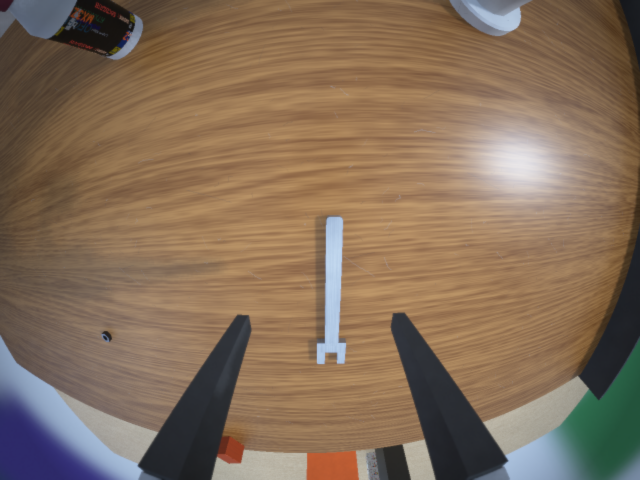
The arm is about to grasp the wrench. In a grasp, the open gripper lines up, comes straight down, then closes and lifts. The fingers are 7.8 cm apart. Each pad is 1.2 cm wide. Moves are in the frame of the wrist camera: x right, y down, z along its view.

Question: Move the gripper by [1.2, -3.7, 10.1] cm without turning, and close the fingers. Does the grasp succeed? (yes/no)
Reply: yes
